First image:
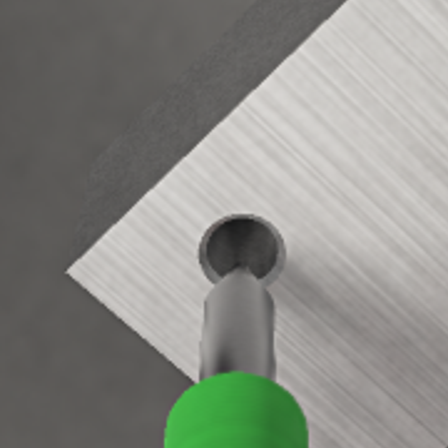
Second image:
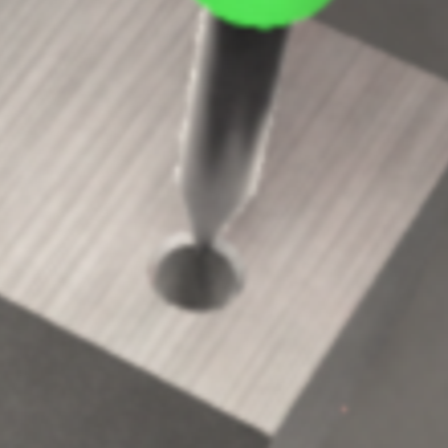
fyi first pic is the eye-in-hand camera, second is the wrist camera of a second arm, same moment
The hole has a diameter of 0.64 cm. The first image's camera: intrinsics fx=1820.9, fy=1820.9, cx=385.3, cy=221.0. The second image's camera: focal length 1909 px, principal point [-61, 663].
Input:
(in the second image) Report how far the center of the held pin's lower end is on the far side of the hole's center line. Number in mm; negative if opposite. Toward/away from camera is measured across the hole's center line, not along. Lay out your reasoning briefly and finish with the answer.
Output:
The second image: leading end at [201, 251], hole at [196, 272]
The first image: leading end at [239, 267], hole at [242, 254]
Let g be the gap along the axis, d the offset away from the second image's camera, and s the offset to the right in the second image
s ≈ 0.0 mm
In the second image it looks 1.6 mm out along the axis: 0.59 g + 0.81 d = 1.6
In the first image it looks -0.2 mm across the axis (right is positive): 0.92 d - 0.4 s = -0.2
Solving: g = 3.0 mm, d = -0.2 mm
So: -0.2

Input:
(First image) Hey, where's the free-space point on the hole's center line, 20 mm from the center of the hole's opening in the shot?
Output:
[240, 355]

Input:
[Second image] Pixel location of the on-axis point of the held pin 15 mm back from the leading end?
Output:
[227, 120]

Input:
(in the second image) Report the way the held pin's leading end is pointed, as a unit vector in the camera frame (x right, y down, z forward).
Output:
[0.00, 0.41, 0.91]

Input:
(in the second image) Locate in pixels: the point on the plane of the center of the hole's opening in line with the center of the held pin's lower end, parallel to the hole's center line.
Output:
[196, 274]

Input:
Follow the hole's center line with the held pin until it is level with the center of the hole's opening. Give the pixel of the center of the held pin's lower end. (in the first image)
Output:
[239, 253]

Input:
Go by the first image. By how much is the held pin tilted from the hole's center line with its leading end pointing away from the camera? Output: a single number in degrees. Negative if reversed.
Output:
0
